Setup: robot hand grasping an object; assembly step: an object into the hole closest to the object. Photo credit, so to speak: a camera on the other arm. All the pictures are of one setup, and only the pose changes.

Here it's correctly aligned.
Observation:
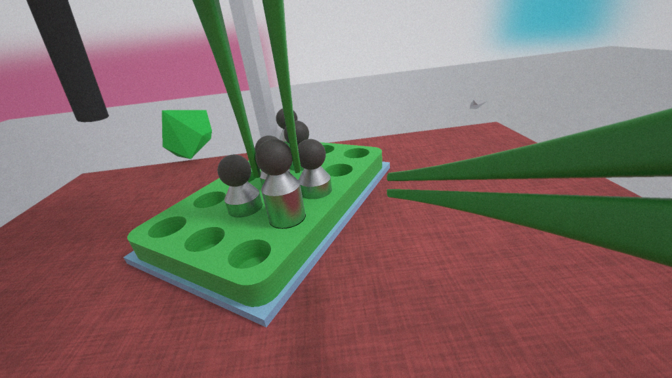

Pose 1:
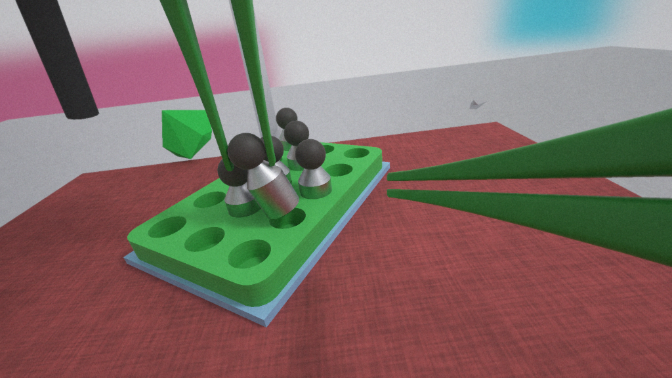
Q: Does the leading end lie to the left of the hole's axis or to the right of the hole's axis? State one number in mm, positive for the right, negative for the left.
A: -1.3
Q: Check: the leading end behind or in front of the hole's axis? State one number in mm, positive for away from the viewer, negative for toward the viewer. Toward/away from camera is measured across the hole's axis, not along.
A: 1.7
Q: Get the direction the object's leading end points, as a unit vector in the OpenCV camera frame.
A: [0.42, 0.79, 0.45]

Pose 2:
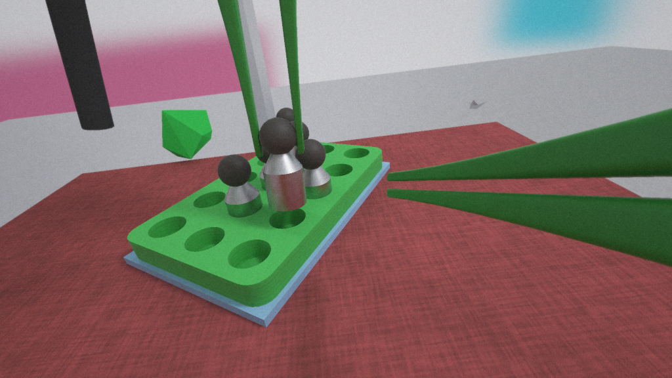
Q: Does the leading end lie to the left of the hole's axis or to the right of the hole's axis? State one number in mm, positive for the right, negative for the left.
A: 2.2
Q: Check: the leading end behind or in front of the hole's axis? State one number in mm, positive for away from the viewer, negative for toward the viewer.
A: -2.3
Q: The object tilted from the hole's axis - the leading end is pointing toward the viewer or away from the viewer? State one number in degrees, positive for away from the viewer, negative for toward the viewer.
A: -6
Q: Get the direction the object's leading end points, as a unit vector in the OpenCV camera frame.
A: [0.07, 0.92, 0.38]
